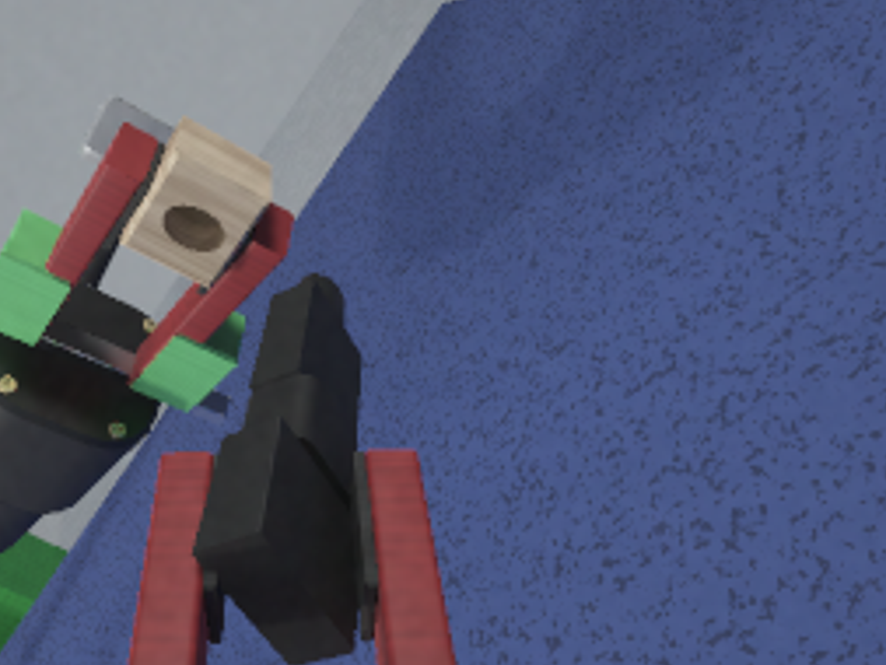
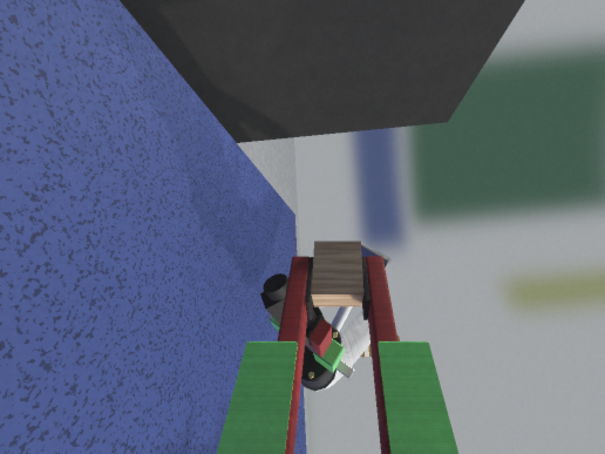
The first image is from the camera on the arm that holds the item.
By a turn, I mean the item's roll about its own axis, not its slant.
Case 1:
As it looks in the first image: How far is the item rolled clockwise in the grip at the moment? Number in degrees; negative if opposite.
-29
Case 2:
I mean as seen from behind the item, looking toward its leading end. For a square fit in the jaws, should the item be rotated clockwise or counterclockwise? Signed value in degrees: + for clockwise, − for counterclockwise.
29
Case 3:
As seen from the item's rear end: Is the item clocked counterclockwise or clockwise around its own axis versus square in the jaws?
Counterclockwise
